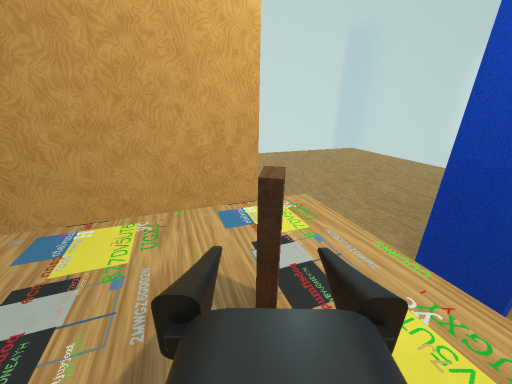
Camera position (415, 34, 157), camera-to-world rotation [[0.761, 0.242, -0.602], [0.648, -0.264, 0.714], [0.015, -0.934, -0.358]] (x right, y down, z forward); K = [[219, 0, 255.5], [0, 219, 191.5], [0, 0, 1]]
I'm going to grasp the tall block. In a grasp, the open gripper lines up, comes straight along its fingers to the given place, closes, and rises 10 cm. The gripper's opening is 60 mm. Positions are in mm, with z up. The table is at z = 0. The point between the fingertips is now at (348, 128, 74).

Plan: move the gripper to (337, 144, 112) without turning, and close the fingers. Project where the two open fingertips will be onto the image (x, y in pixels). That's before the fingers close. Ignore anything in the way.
(227, 181) and (320, 182)

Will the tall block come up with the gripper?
Yes

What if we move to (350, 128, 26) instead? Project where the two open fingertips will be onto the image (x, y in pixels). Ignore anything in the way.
(227, 307) and (313, 308)

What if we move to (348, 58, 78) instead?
(86, 319) and (239, 320)
